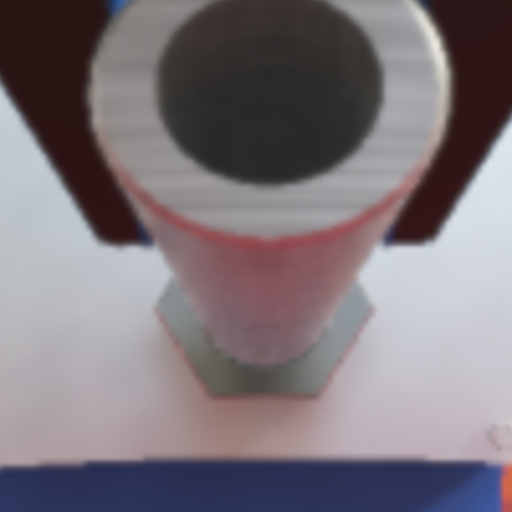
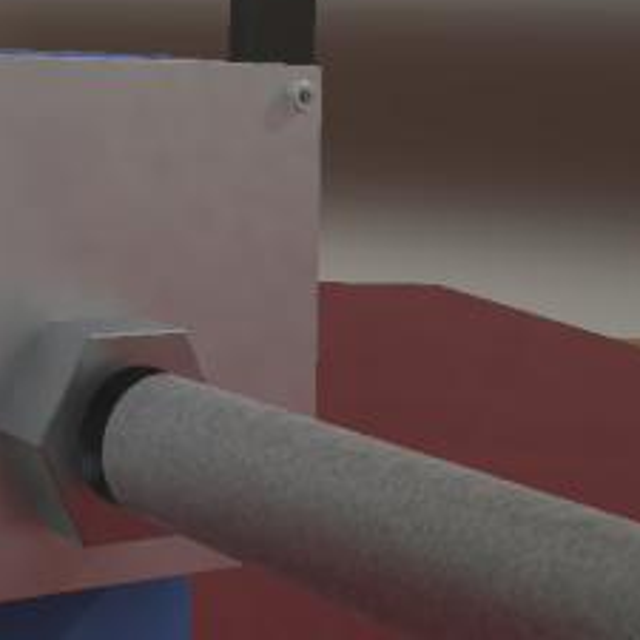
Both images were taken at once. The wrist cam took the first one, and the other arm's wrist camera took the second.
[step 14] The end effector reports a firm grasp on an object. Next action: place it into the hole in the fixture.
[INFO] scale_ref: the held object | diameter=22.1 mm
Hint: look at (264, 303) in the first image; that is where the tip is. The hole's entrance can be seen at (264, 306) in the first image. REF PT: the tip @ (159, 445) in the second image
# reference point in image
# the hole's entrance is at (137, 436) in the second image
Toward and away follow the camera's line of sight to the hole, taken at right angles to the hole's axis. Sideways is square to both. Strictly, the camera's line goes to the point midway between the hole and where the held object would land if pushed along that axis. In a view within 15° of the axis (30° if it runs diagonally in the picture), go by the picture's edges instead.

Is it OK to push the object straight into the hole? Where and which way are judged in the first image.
Yes. It's lined up and straight, so slide it straight in.
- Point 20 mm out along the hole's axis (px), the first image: (265, 293)
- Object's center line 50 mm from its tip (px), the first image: (265, 264)
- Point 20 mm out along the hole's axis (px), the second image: (225, 471)
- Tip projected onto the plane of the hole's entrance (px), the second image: (137, 437)
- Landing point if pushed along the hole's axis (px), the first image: (264, 306)
